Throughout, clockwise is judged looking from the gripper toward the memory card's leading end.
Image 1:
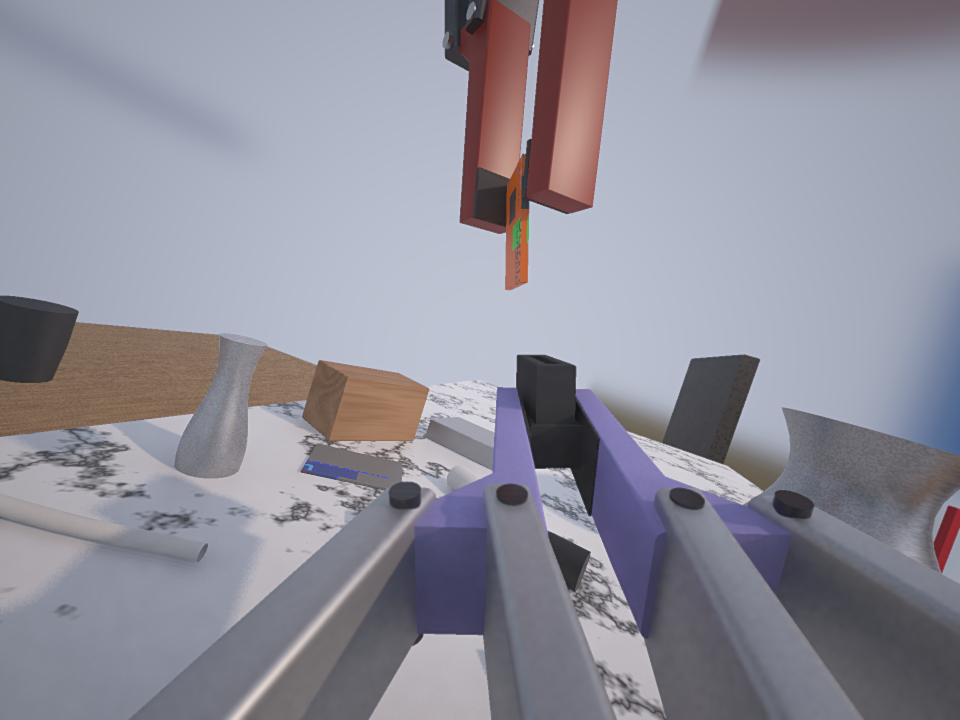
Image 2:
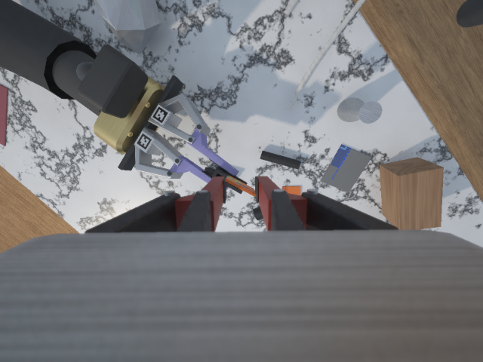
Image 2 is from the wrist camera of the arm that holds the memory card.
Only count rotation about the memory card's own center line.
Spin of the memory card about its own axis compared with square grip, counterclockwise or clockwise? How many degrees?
29° clockwise

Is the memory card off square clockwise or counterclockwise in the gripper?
Clockwise

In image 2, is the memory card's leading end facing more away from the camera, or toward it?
Away
